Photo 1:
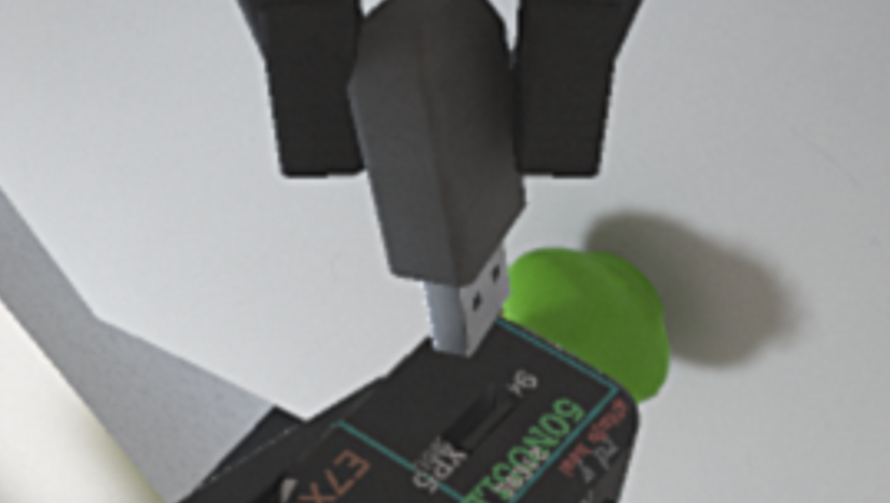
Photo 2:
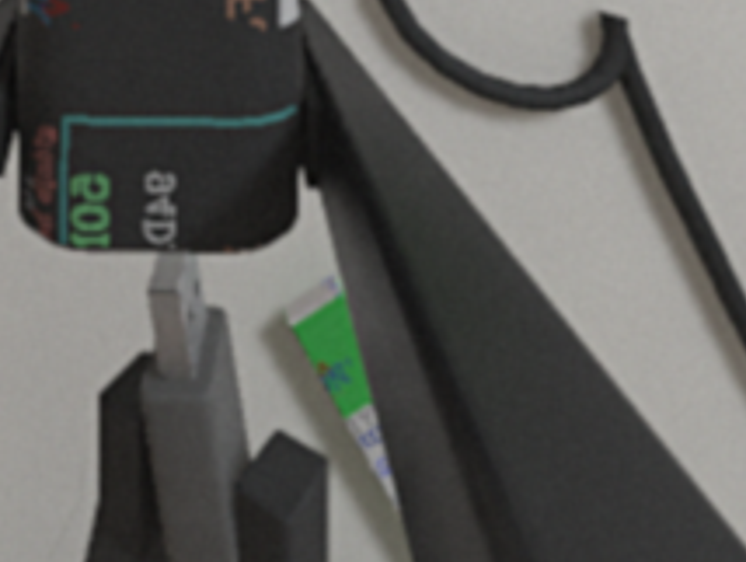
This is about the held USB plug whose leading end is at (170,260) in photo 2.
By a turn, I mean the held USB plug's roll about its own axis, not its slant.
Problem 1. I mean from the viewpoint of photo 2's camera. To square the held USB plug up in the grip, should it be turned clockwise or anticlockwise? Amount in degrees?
clockwise, 25°

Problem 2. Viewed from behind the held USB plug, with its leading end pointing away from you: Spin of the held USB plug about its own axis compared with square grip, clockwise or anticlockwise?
clockwise

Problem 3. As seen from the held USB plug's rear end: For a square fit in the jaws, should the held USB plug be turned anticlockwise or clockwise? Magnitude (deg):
anticlockwise, 25°
